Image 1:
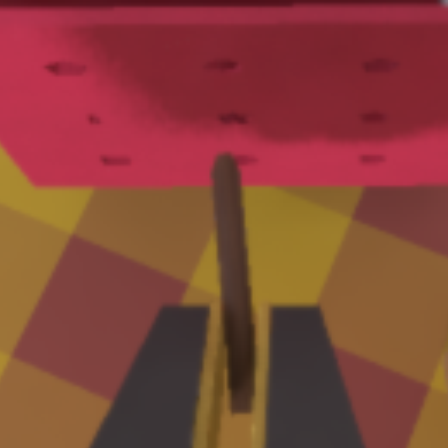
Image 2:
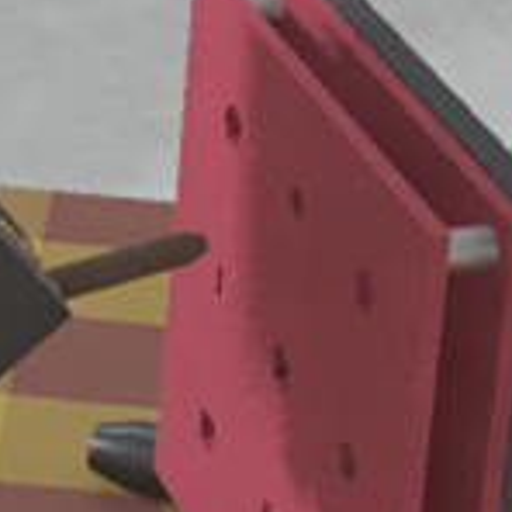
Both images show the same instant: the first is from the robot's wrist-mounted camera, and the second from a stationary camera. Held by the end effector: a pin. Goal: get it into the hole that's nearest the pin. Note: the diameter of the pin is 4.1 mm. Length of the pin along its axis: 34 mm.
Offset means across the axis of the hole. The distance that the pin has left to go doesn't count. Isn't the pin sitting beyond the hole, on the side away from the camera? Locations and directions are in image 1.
Yes
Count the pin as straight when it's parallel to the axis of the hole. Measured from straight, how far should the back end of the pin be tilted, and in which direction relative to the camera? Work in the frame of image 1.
7°, toward the camera
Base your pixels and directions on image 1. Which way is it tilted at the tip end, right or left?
left
